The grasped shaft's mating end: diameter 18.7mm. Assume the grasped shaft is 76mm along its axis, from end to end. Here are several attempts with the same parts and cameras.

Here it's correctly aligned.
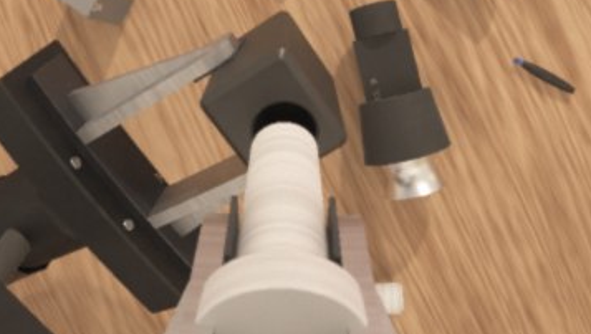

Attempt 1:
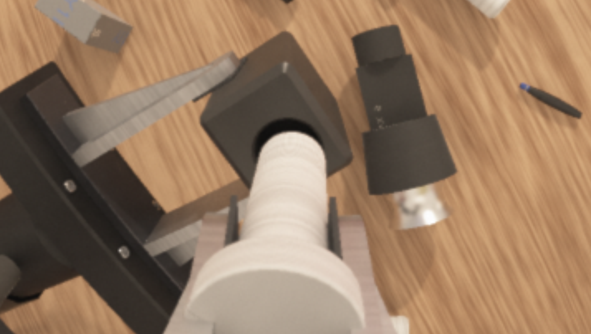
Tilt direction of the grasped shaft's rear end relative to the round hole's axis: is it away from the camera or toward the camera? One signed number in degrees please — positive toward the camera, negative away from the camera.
0

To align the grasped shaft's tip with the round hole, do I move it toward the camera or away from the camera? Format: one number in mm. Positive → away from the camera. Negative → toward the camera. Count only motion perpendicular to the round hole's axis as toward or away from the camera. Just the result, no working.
-2

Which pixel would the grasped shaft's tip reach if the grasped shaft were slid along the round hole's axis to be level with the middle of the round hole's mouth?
[292, 156]

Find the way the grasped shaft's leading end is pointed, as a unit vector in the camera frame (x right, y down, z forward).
[0.03, -0.16, 0.99]

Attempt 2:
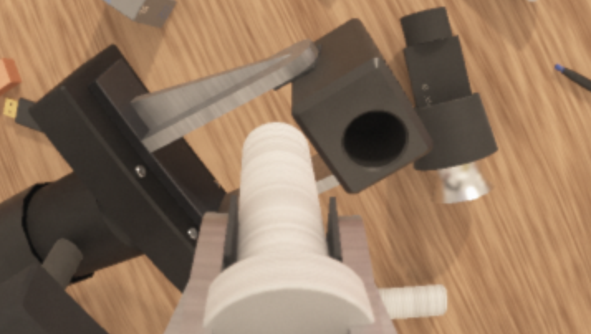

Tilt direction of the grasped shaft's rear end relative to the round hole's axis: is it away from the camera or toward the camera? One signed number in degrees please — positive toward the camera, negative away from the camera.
-1

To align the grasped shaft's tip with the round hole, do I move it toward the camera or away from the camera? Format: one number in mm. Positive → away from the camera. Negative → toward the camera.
8

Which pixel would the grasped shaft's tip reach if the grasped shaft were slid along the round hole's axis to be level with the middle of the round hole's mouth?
[276, 133]

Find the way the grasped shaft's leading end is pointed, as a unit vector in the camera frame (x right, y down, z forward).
[-0.06, -0.24, 0.97]

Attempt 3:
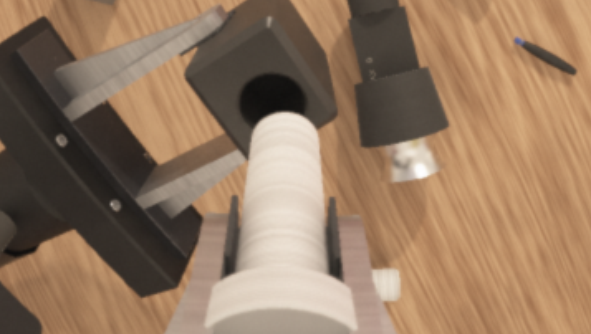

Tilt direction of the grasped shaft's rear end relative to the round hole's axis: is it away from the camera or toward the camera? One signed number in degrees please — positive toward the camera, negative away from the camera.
-4

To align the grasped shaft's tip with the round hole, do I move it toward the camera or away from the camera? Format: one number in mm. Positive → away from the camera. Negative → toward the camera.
-6

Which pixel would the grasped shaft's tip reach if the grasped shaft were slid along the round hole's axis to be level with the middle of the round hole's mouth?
[285, 126]

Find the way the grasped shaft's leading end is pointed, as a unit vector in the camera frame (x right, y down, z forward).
[-0.01, -0.32, 0.95]

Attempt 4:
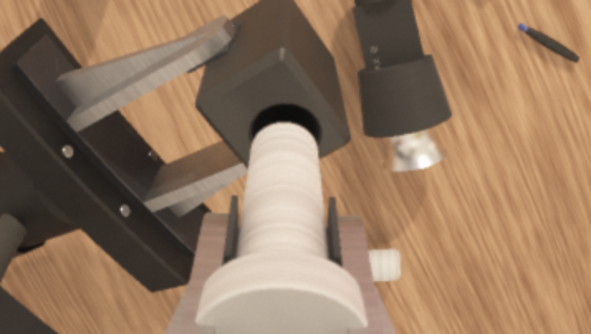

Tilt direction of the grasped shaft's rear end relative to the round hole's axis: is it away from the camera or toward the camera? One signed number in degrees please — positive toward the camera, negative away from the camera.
8

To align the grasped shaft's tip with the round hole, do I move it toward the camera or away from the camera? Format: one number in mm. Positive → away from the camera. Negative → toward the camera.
-3

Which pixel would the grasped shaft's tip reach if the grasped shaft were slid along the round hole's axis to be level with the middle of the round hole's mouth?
[284, 142]

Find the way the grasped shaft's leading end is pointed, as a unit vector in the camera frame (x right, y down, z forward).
[-0.02, -0.24, 0.97]

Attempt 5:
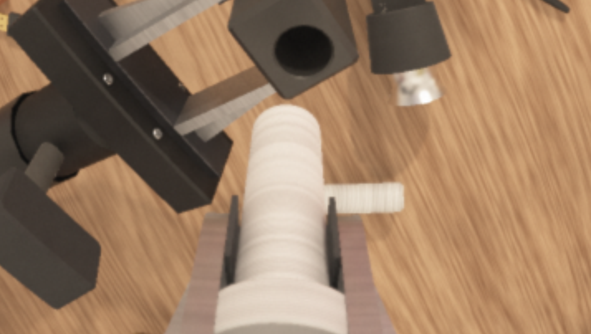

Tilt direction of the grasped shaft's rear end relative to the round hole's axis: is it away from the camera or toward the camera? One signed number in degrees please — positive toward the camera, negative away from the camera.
2

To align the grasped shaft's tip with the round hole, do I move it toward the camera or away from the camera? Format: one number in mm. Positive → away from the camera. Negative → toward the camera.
-3

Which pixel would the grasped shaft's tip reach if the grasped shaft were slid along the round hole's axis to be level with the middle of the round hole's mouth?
[287, 61]

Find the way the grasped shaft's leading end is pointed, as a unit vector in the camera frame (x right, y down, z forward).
[0.00, -0.39, 0.92]

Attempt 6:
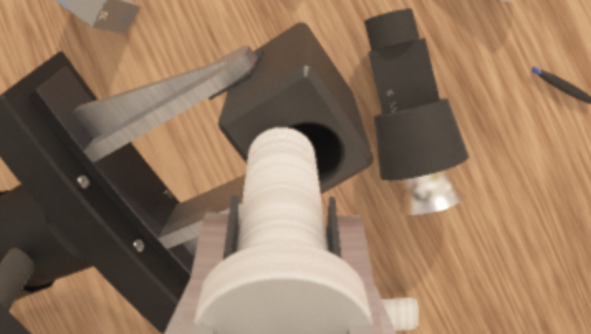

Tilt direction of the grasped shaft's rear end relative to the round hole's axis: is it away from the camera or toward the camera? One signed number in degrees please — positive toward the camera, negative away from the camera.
2

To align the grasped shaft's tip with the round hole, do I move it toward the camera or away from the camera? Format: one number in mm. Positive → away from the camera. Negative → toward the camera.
0

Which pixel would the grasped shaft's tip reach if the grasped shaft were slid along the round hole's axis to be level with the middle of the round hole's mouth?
[281, 154]

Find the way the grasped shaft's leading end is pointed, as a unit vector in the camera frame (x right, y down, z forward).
[-0.03, -0.19, 0.98]

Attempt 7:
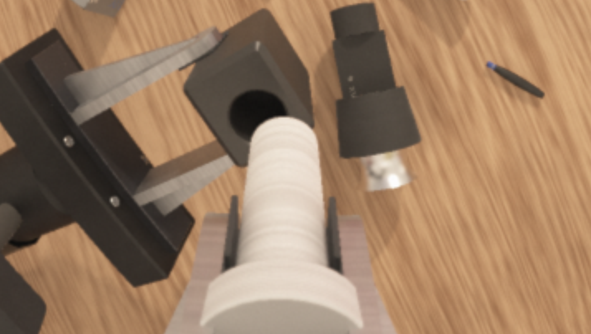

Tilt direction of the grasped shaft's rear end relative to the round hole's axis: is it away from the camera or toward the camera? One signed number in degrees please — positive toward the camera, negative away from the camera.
-3

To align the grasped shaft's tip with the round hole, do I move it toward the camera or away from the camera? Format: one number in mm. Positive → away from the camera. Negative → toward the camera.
6

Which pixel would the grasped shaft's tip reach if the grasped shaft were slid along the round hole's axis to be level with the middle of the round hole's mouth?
[285, 105]

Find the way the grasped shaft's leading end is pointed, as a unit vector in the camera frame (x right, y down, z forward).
[-0.01, -0.28, 0.96]
